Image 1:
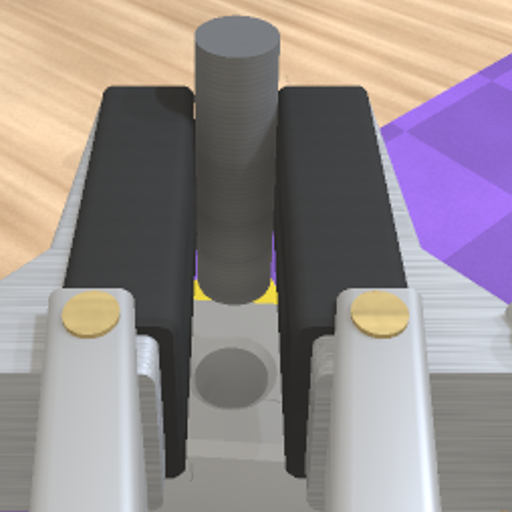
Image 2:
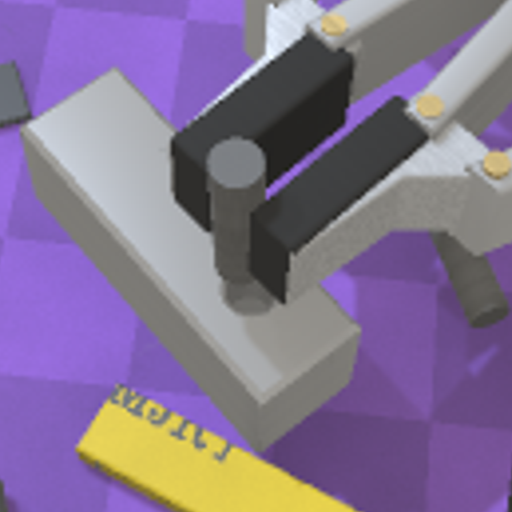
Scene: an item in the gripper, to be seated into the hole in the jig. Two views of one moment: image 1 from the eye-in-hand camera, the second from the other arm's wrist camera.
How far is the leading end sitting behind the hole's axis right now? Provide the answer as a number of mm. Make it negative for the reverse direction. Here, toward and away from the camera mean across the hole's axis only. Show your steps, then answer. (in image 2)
Image 2: leading end at x=239, y=262, hole at x=250, y=288
Image 1: leading end at x=234, y=278, hole at x=231, y=371
Let g be the gap along the axis, d the offset away from image 2's camera, and s the offset to the right in image 2
s ≈ -2.3 mm
In image 2 it looks 4.6 mm out along the axis: 0.45 g + 0.89 d + 0.01 s = 4.6
In image 1 it looks 10.9 mm out along the axis: 0.63 g - 0.55 d - 0.54 s = 10.9
Solving: g = 13.8 mm, d = -1.8 mm
Answer: -1.8
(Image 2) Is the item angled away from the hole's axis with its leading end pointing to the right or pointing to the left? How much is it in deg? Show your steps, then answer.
Leading end at x=239, y=262
30 mm back along its center line: x=236, y=177
If it were straight, that would be at x=242, y=175
The difference has a component of 5.4 px to the left
At about 6.24 px/mm, that's 5.4 / 6.24 = 0.9 mm
Its tail end leans asin(0.9 / 30) = 2° that way, so its leading end points to the right
Answer: 2° right
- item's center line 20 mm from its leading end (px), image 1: x=235, y=146
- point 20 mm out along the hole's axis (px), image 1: x=230, y=257
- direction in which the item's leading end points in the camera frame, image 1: [-0.01, 0.86, 0.51]
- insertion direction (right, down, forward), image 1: [0.00, 0.85, 0.53]
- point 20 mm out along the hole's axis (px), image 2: x=253, y=237
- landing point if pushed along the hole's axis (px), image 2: x=238, y=296
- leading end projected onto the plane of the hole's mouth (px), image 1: x=234, y=353
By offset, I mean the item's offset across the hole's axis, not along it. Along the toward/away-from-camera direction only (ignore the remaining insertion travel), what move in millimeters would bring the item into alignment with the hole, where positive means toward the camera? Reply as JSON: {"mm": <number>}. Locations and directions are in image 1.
{"mm": 2.9}
